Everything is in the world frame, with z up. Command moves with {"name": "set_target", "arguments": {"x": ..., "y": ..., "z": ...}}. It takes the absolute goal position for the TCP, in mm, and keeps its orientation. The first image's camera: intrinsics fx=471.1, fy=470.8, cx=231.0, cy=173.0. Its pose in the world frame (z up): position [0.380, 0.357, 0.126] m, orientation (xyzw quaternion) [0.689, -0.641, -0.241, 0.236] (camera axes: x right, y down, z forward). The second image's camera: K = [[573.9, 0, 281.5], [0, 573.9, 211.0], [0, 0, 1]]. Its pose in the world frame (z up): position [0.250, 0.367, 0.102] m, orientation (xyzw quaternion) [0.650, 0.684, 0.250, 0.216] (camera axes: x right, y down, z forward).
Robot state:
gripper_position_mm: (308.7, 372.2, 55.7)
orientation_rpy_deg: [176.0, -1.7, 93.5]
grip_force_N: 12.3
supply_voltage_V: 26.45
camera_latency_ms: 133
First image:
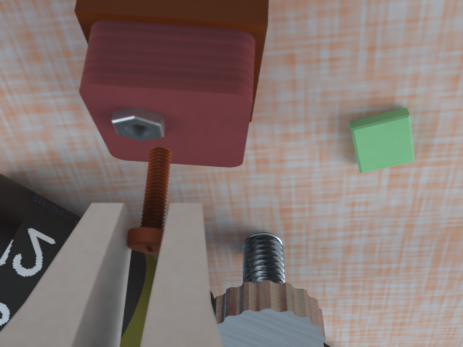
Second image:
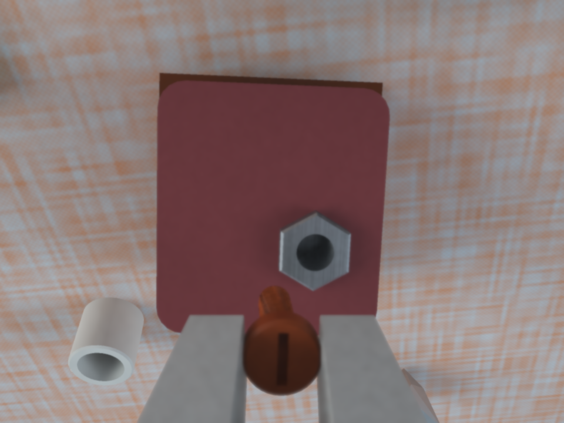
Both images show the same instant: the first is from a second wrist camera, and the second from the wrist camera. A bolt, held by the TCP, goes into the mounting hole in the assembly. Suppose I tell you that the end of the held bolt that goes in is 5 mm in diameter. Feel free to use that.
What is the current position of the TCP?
(308.7, 372.2, 55.7)
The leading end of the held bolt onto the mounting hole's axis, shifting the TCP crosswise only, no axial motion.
{"name": "set_target", "arguments": {"x": 303.4, "y": 379.2, "z": 52.7}}
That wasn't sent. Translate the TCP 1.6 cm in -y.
{"name": "set_target", "arguments": {"x": 308.7, "y": 356.2, "z": 55.7}}
